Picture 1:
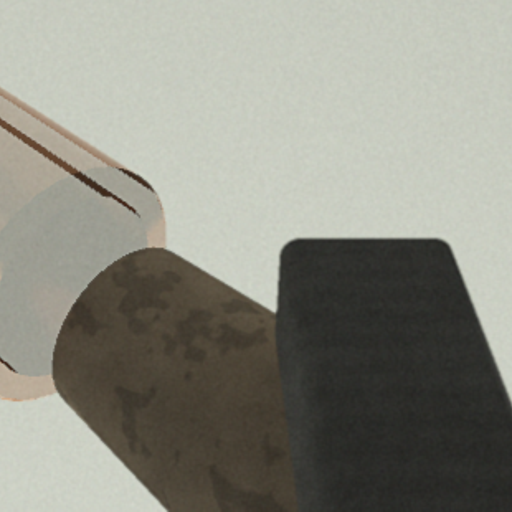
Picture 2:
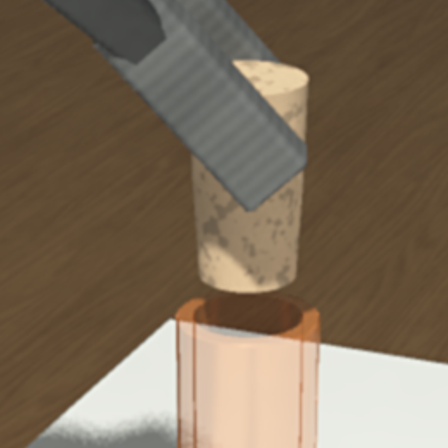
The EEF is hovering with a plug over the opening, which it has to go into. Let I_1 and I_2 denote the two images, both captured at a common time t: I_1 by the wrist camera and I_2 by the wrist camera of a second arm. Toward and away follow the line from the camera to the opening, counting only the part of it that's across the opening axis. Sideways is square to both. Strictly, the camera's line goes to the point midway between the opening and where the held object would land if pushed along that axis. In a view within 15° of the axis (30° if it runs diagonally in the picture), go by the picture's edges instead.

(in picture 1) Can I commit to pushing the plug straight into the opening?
Yes. It's lined up and straight, so guide it straight in.
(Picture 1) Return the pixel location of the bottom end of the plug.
[124, 328]
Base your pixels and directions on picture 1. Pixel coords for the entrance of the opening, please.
[73, 287]
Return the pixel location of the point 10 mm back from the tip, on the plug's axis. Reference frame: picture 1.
[201, 390]
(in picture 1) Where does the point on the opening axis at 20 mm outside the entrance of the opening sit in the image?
[223, 406]
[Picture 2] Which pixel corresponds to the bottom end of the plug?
[247, 273]
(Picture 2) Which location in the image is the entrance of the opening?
[248, 315]
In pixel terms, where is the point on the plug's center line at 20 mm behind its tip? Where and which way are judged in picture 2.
[247, 158]
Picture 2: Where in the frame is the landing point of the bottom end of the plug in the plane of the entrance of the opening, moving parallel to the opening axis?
[247, 315]
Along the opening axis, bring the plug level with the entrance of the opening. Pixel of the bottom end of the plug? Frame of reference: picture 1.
[72, 287]
